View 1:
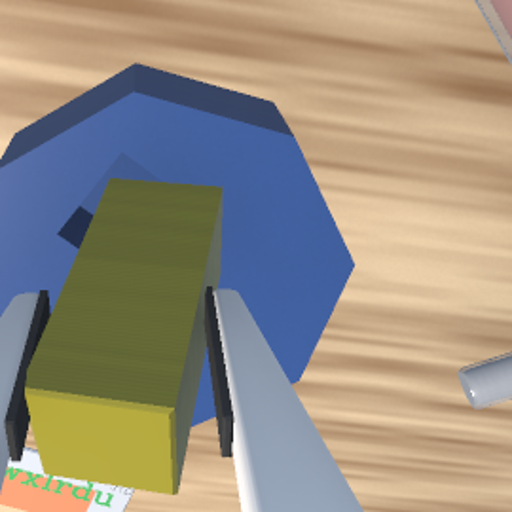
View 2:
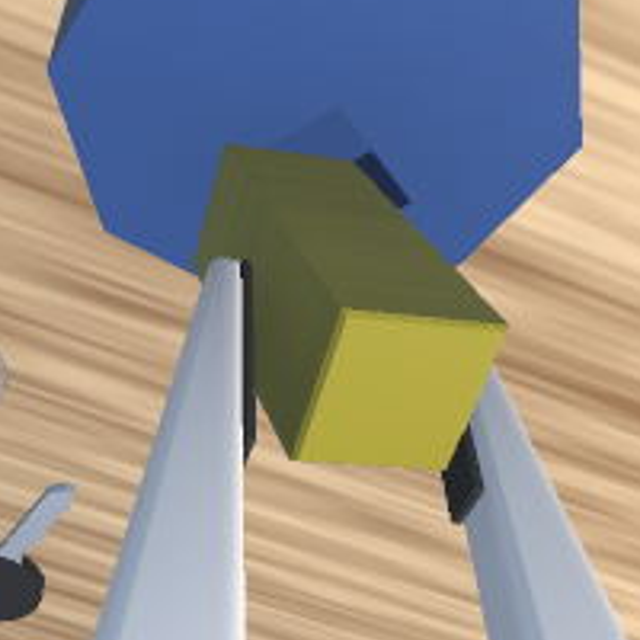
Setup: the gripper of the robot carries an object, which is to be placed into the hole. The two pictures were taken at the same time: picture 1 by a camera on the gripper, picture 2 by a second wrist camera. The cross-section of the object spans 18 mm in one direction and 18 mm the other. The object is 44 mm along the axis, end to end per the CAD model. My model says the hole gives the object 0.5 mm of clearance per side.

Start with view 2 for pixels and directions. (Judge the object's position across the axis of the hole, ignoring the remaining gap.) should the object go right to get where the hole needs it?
yes
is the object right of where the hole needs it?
no
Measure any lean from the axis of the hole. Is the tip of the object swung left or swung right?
It's swung left.
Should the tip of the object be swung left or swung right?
It should be swung right.
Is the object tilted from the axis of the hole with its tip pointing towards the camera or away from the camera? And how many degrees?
8 degrees away
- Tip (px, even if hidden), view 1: [168, 225]
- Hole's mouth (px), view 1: [132, 225]
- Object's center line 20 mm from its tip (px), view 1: [142, 310]
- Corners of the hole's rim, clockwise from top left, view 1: [122, 151], [210, 216], [142, 291], [56, 234]
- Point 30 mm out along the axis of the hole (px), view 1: [128, 318]
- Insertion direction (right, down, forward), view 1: [0.00, -0.49, 0.87]
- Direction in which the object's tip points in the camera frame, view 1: [0.20, -0.67, 0.71]
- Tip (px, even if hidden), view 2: [269, 211]
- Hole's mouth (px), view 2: [315, 189]
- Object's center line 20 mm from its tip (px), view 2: [319, 283]
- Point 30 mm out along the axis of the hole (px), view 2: [330, 336]
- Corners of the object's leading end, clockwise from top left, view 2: [226, 146], [345, 162], [309, 272], [195, 260]
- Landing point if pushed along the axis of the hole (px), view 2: [268, 191]
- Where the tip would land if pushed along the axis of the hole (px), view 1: [167, 213]
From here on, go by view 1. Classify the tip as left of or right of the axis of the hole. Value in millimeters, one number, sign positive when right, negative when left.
6.0
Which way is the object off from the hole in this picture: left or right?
right
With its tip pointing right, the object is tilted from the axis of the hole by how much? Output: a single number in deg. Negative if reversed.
12
